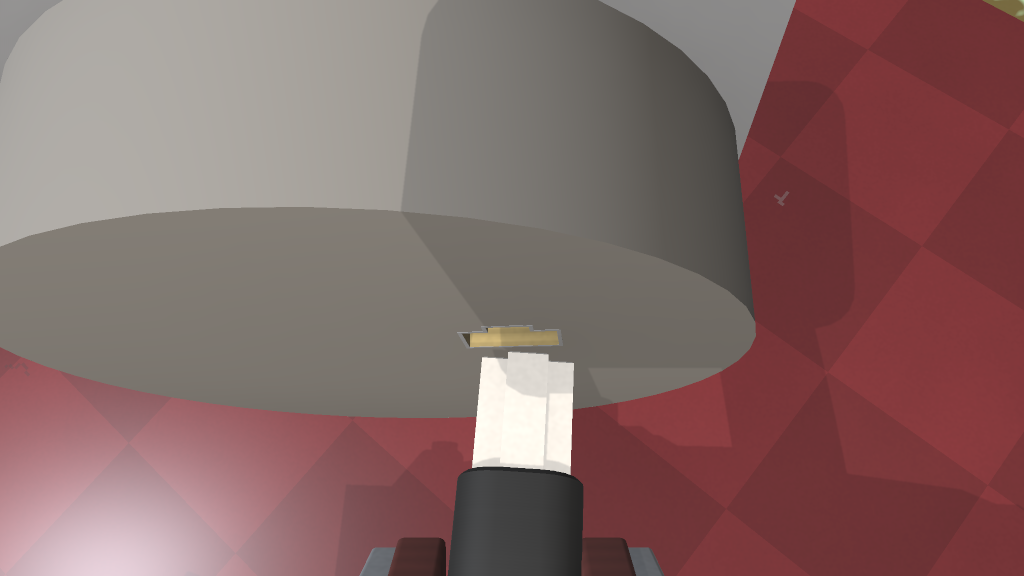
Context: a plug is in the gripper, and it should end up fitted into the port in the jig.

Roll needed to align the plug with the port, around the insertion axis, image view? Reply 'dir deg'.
ccw 6

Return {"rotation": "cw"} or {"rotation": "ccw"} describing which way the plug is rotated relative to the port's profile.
{"rotation": "cw"}

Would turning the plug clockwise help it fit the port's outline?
No.

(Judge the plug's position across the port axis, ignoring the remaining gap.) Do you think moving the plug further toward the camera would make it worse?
No

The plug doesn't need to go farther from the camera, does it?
No, it doesn't.

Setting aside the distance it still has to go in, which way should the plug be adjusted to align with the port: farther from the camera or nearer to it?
Nearer

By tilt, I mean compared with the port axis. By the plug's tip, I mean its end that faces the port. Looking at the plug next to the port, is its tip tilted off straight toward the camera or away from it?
Its tip is tilted off away from the camera.

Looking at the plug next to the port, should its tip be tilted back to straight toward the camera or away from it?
Its tip should be tilted back toward the camera.

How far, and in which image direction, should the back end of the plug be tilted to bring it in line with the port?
4° to the right

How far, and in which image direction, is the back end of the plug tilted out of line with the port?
4° to the left

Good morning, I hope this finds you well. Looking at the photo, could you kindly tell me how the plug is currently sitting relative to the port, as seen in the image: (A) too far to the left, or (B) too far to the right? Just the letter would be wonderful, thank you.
B

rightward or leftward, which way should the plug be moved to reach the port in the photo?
leftward

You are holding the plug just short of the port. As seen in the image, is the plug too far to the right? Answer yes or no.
Yes
